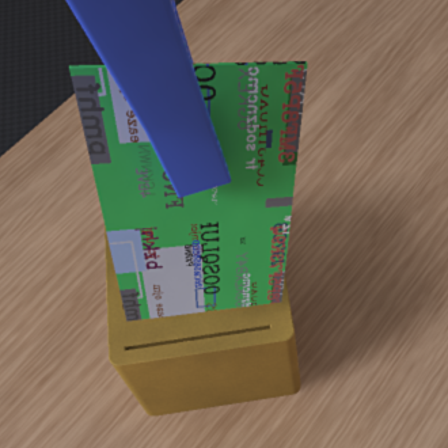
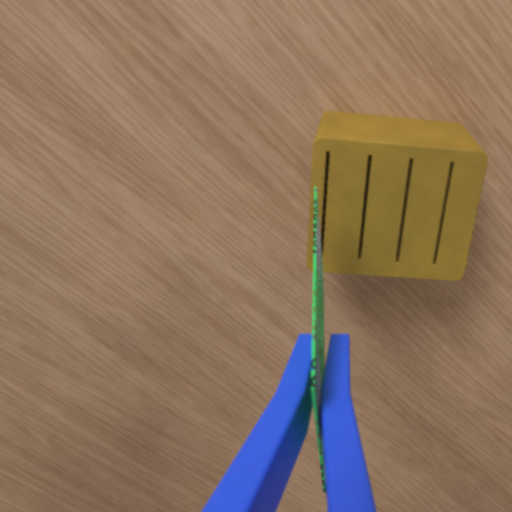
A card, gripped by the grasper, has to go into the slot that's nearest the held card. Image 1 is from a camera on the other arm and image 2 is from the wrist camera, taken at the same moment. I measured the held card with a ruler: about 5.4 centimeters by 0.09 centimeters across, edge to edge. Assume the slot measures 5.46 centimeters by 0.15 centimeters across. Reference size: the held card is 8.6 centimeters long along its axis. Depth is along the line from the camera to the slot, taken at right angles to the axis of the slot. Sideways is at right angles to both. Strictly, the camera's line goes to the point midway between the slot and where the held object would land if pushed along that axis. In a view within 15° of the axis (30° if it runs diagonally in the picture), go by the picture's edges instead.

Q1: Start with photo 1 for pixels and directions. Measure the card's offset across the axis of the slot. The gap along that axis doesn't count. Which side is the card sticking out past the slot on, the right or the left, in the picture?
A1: right

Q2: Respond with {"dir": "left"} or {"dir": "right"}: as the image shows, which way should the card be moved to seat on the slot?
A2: {"dir": "left"}

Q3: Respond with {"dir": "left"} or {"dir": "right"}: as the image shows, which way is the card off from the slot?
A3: {"dir": "right"}

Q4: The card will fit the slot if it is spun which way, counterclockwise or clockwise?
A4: clockwise

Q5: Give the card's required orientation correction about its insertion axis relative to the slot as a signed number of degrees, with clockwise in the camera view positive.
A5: 6°

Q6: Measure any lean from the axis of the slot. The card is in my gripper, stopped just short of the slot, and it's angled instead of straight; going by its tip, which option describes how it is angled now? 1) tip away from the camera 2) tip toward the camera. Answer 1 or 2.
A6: 2

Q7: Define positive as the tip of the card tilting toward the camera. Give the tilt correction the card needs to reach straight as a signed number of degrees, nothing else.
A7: -3

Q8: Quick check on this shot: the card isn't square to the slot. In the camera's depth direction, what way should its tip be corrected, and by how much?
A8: Away from the camera, 3°

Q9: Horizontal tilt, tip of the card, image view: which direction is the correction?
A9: Right

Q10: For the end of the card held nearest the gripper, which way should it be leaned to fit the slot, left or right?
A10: left
